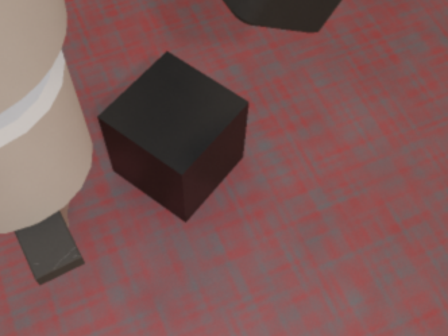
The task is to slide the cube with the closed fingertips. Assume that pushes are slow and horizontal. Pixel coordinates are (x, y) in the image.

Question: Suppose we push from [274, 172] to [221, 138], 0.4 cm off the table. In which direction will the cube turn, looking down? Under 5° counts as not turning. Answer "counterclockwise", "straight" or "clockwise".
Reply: counterclockwise

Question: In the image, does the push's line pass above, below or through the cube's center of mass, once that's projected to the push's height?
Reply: Above it

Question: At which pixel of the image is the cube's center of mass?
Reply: [176, 138]
